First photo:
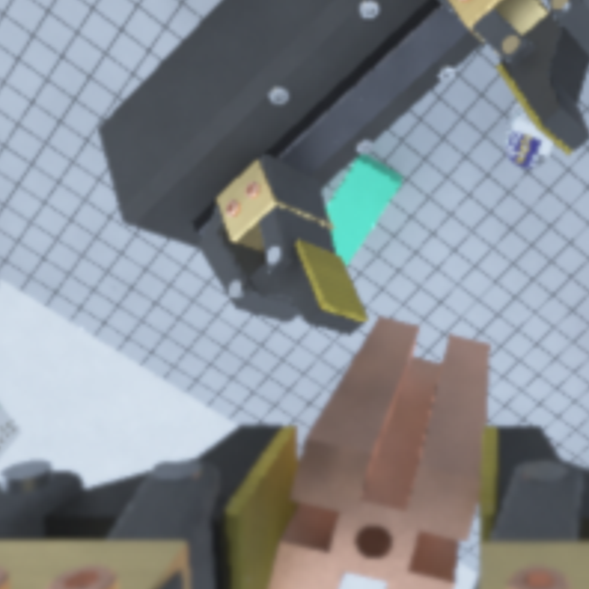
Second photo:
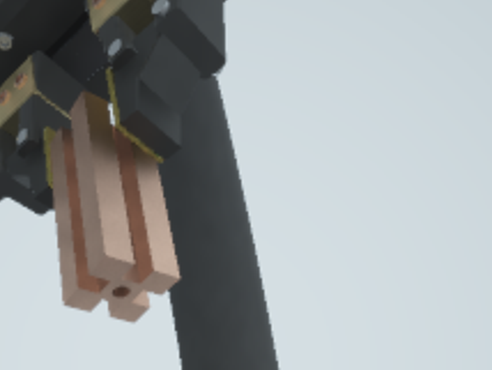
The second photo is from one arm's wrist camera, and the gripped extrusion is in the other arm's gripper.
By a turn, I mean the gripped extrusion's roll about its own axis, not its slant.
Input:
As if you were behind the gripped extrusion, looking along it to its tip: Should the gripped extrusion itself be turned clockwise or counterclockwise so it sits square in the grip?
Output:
Counterclockwise
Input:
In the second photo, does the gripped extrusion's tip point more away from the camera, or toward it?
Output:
Toward
